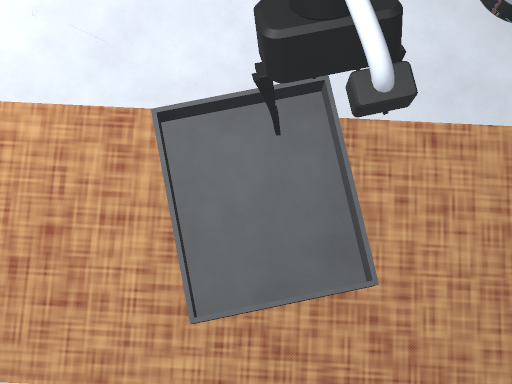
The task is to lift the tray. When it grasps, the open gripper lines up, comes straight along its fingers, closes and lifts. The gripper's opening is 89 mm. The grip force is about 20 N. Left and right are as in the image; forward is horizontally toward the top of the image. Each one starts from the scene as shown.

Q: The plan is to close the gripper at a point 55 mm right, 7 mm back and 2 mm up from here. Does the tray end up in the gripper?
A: No.

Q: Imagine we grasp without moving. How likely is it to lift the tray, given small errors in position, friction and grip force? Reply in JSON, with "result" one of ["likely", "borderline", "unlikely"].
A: {"result": "likely"}

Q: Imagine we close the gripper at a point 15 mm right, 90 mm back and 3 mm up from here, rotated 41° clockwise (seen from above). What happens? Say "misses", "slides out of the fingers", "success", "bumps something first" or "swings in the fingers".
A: success

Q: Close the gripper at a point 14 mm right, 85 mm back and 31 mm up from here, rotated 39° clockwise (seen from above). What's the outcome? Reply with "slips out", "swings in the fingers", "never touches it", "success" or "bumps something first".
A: never touches it

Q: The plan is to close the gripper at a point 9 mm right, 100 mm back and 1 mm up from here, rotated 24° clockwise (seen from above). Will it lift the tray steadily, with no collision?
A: Yes

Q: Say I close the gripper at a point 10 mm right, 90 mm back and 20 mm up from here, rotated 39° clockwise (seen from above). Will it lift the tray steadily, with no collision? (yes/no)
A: no

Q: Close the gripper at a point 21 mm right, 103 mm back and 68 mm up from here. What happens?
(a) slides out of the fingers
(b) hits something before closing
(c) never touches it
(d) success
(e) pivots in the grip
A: c

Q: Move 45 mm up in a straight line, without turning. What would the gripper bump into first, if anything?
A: Nothing

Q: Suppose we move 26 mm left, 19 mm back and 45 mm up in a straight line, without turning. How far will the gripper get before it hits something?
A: All the way

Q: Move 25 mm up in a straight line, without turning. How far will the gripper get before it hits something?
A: All the way
